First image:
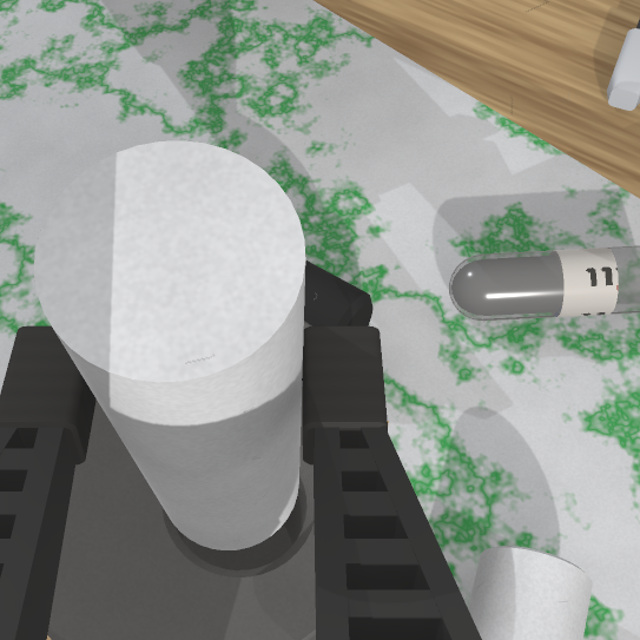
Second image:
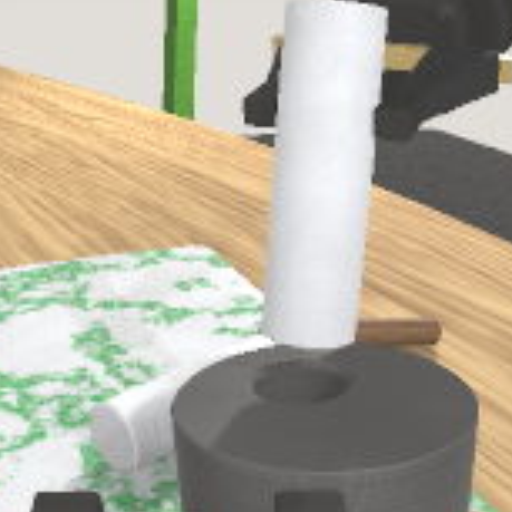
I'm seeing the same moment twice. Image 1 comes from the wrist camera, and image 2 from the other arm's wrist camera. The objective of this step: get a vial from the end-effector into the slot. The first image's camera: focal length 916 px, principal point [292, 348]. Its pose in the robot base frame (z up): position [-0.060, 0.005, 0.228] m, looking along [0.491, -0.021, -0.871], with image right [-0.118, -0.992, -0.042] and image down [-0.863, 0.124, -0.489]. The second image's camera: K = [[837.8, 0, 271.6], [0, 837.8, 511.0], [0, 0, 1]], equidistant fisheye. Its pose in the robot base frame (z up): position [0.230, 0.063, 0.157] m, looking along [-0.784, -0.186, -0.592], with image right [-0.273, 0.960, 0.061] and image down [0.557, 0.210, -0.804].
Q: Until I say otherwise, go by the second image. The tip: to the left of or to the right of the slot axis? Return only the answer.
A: Right
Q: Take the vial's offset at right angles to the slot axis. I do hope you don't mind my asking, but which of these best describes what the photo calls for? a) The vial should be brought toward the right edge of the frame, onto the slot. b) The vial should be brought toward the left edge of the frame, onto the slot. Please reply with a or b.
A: b
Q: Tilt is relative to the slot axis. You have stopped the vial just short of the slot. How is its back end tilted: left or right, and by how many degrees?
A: Right, 6°
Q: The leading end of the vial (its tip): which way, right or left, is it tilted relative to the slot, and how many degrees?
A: Left, 6°
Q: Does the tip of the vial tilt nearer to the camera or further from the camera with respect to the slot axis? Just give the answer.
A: Nearer
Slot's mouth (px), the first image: [239, 500]
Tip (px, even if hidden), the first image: [229, 481]
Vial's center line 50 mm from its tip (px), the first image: [208, 401]
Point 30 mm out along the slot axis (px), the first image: [243, 448]
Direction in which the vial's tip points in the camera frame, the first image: [0.00, 0.37, 0.93]
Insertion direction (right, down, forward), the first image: [-0.07, 0.47, 0.88]
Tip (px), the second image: [307, 336]
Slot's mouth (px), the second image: [300, 380]
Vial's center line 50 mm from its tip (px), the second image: [322, 168]
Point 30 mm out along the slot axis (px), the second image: [298, 285]
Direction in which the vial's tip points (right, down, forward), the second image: [-0.07, 0.88, 0.48]
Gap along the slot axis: 14.0 mm
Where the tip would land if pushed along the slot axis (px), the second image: [308, 380]
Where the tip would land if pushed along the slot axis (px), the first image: [229, 504]
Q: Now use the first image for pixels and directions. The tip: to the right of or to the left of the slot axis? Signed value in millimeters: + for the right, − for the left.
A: -2.2
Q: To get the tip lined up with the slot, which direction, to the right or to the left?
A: Right
